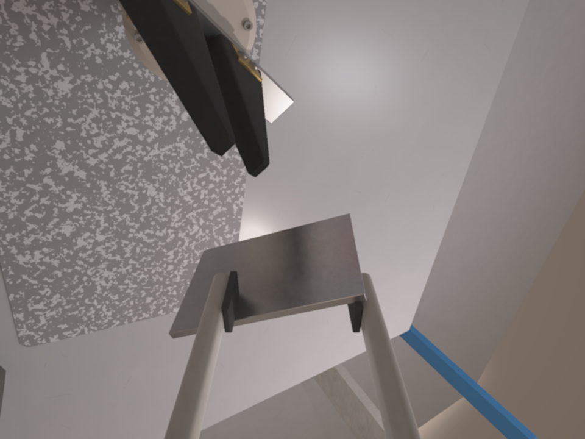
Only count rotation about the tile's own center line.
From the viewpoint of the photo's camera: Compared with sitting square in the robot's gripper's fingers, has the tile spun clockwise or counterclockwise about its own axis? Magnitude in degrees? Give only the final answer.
counterclockwise, 19 degrees
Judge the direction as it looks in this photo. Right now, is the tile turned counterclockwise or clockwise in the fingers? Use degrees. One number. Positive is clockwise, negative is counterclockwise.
-19
